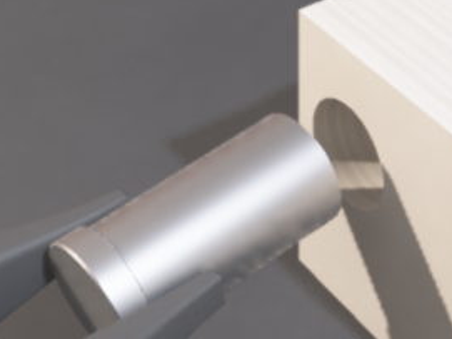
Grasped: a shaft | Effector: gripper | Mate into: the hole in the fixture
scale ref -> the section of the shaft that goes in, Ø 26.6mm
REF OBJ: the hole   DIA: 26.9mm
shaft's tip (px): [300, 167]
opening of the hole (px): [346, 154]
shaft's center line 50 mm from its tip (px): [115, 286]
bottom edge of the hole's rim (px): [370, 210]
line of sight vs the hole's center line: 63 deg
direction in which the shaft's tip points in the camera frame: [0.80, -0.53, 0.29]
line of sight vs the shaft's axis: 64 deg
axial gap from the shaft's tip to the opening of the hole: 12 mm
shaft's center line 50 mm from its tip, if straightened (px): [99, 258]
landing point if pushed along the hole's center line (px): [347, 146]
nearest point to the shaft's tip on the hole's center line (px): [300, 175]
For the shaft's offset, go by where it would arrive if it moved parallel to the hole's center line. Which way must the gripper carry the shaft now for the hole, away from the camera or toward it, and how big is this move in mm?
Away from the camera, 2 mm.
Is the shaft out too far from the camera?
No
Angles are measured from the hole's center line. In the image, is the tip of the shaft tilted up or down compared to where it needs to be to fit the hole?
up
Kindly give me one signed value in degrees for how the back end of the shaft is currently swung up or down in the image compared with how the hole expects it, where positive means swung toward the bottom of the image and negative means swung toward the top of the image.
+8°
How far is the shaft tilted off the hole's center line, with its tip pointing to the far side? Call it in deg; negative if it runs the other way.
1
